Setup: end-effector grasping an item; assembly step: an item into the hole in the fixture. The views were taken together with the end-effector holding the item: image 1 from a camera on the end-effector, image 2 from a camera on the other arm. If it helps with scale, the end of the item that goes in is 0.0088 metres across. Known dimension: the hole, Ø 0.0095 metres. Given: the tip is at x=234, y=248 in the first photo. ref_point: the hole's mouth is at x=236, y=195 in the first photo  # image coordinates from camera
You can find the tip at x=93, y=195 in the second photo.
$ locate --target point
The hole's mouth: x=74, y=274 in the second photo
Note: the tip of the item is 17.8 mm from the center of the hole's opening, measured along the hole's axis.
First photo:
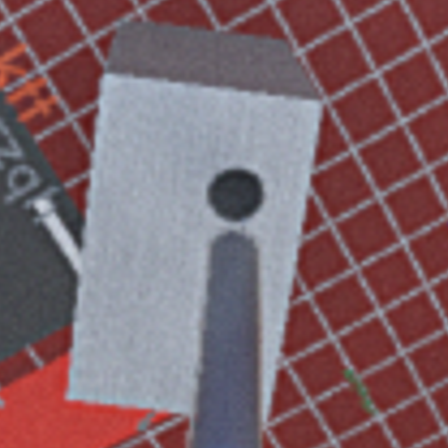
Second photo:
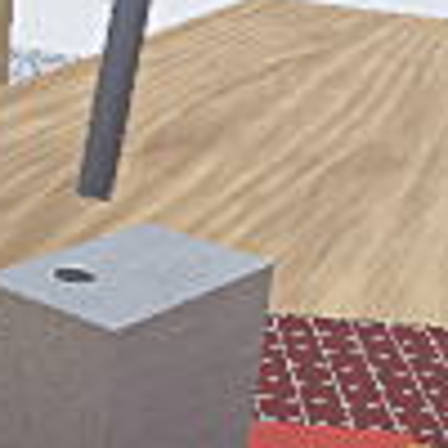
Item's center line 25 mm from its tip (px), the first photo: x=230, y=328
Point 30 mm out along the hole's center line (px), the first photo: x=248, y=258
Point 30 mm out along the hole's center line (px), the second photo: x=85, y=141
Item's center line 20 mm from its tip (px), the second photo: x=111, y=104
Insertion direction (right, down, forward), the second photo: [-0.07, 0.93, 0.35]
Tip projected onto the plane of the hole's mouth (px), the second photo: x=87, y=272
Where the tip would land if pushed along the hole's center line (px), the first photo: x=228, y=212
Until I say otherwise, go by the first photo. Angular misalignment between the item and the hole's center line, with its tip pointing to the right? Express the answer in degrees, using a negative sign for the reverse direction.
4.9
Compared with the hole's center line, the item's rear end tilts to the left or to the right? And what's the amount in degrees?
Left, 4.9 deg
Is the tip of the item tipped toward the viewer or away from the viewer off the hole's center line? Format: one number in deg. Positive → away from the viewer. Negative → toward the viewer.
-4.7
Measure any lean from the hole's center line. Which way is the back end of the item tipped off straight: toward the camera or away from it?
The back end is tipped away from the camera.
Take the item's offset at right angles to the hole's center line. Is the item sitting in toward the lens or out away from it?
out
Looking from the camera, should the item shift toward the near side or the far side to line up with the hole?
Near side
